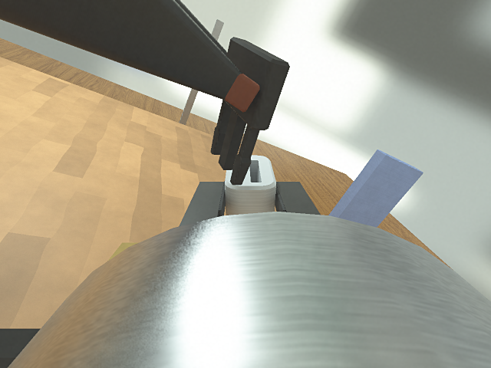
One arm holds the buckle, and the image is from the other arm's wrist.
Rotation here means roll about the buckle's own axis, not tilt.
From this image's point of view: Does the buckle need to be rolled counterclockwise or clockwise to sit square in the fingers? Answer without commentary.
clockwise
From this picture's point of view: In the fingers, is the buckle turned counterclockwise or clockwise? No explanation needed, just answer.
counterclockwise
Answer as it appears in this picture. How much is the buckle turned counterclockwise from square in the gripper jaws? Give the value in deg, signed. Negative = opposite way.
27
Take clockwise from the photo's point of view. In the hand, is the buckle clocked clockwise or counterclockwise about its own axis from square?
counterclockwise
